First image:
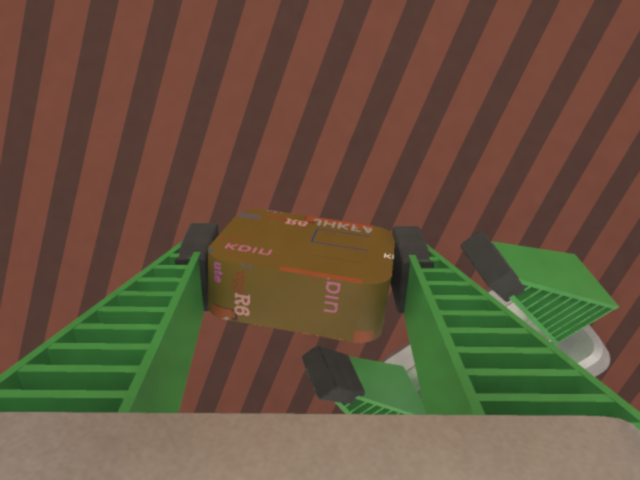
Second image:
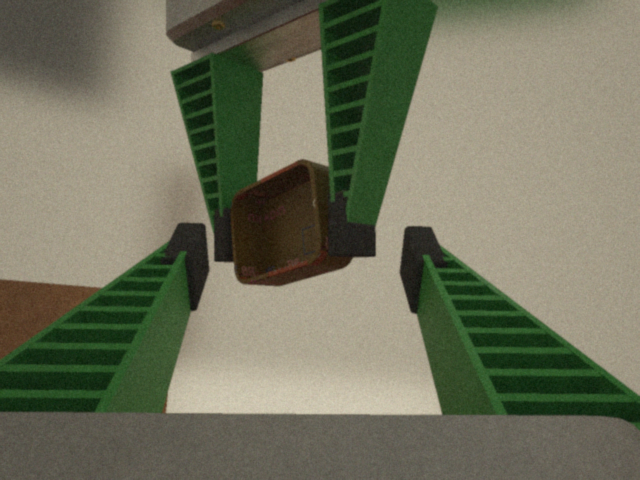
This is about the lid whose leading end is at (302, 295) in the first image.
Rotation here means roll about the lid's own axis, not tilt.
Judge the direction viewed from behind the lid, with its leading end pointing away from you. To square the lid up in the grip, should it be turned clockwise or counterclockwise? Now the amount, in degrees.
Counterclockwise, 10 degrees

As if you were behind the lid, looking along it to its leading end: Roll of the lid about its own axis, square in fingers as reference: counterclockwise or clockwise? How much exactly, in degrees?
Clockwise, 10 degrees
